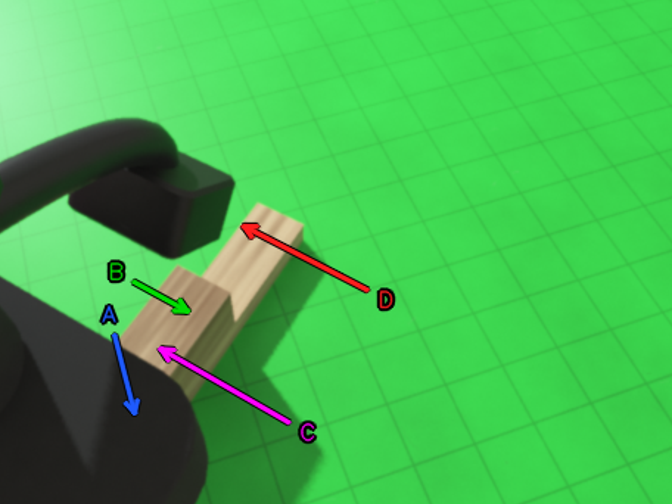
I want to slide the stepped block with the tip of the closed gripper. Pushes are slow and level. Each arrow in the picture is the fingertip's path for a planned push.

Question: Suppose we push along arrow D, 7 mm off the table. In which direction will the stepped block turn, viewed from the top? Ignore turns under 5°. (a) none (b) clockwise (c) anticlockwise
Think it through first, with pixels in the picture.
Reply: The push goes from (367, 289) to (243, 226).
In the picture, it goes mostly left.
The center of mass is at (198, 320). Projected to the push's height, it's at (201, 330).
The push's line passes above the center of mass.
Pushing left, above the center of mass, turns it counterclockwise.
Answer: c
